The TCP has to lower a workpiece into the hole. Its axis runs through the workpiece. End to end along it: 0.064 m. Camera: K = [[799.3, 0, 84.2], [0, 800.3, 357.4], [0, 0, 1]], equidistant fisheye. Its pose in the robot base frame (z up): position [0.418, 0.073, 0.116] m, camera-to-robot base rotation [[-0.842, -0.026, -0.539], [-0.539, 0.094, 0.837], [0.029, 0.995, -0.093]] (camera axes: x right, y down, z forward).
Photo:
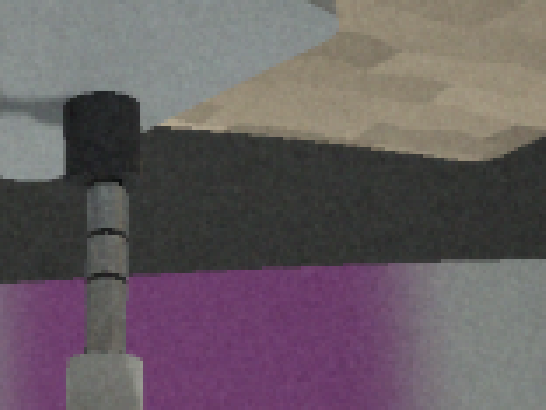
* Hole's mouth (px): [104, 182]
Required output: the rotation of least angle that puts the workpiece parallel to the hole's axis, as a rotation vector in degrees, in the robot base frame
[-8, -8, 0]
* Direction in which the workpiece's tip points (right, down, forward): [0.02, -0.96, 0.29]
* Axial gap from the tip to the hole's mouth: 1.6 mm
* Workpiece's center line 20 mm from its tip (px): [106, 301]
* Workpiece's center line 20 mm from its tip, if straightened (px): [111, 307]
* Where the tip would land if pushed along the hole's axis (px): [107, 178]
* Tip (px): [107, 187]
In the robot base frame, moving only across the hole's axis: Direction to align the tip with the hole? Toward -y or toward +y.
+y
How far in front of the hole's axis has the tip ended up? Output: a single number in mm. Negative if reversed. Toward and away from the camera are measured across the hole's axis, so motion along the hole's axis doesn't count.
2.3
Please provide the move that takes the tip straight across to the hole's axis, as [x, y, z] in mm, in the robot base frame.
[-0.9, 2.2, 0.0]
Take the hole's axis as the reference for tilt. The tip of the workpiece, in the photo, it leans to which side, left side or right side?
right
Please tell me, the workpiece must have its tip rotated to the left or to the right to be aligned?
To the left.
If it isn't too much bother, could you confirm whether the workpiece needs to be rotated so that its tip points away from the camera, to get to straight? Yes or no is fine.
No
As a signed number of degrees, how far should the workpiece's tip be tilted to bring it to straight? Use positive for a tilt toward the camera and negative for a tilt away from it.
+11.5°
